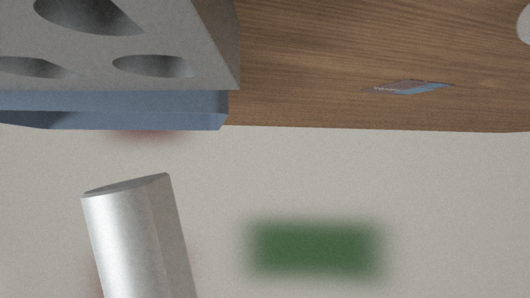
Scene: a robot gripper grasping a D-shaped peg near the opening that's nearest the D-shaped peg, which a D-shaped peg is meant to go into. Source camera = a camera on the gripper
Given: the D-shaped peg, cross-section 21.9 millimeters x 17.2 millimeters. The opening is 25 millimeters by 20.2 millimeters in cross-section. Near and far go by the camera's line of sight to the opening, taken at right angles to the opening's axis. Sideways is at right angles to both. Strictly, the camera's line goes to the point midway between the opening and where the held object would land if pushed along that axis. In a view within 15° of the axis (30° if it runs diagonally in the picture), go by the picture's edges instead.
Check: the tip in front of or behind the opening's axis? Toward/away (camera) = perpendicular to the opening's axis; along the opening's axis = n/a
in front
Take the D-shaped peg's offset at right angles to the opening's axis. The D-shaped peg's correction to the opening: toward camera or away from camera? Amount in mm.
Away from camera, 4 mm.
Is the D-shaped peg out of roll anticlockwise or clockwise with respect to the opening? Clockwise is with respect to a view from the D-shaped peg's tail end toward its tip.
clockwise
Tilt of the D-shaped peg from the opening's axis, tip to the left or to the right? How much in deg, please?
12° left
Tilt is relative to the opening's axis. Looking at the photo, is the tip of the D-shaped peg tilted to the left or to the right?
To the left.
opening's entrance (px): (97, 18)
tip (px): (131, 181)
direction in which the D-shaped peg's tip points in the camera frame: [-0.21, -0.98, -0.06]
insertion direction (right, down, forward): [0.00, -1.00, 0.01]
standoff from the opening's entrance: 38 mm
